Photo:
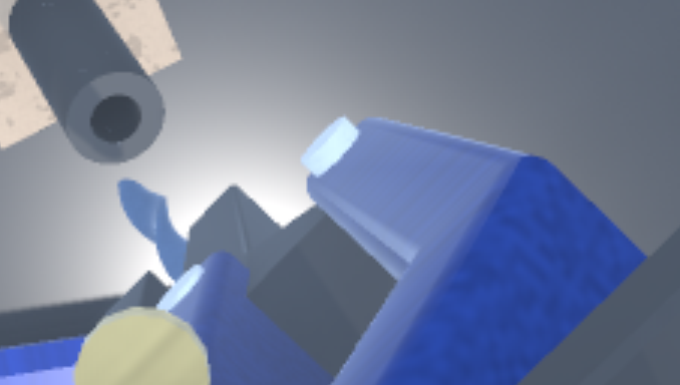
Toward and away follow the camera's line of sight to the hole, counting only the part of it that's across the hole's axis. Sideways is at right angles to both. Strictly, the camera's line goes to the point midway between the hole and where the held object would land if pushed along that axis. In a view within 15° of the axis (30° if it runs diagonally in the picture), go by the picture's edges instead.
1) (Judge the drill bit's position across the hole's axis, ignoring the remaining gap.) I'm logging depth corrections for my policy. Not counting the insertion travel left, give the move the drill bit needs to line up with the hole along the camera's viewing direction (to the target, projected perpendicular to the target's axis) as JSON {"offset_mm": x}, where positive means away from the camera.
{"offset_mm": -7.1}

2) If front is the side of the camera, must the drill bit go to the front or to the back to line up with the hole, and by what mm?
To the front, 7.1 mm.

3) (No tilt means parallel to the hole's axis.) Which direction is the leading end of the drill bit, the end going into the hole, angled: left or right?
left
